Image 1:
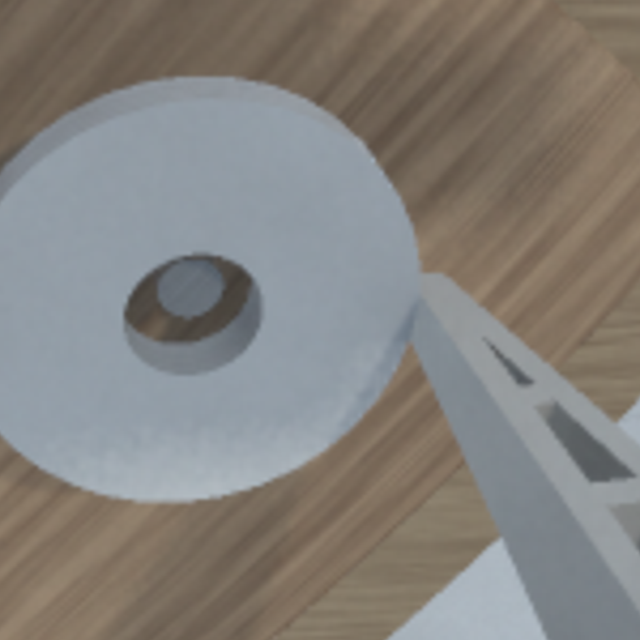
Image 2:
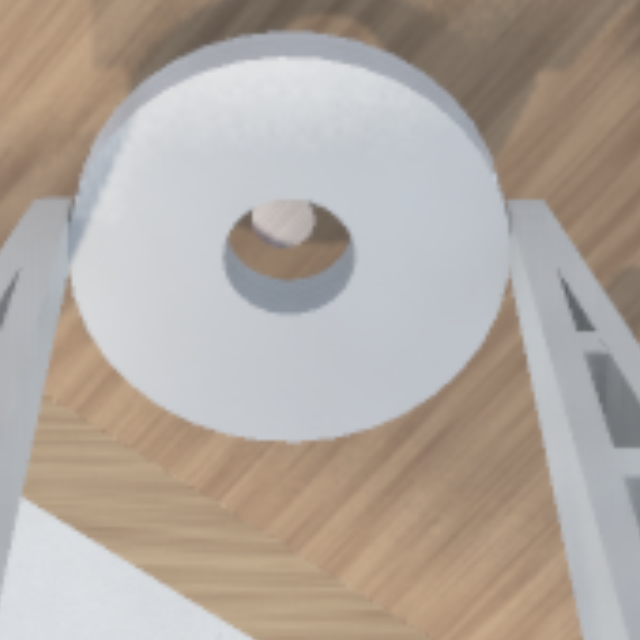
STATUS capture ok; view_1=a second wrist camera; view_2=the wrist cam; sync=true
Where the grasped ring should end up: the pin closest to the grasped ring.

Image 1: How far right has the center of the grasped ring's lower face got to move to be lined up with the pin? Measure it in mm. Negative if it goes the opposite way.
+0.6
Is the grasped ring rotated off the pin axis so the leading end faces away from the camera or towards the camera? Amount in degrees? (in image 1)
0.0 deg
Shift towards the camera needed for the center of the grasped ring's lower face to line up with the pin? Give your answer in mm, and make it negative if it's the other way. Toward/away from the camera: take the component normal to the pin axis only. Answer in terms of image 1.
-0.6
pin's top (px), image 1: x=190, y=288
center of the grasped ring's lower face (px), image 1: x=184, y=286
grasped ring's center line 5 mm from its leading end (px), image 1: x=191, y=309
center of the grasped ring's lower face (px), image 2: x=289, y=224
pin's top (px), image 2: x=282, y=220
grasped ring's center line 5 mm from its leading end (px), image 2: x=289, y=250
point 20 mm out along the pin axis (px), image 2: x=281, y=331
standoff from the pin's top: 0.2 mm
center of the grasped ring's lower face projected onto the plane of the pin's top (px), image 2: x=289, y=223
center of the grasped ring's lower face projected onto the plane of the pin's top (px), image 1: x=184, y=285
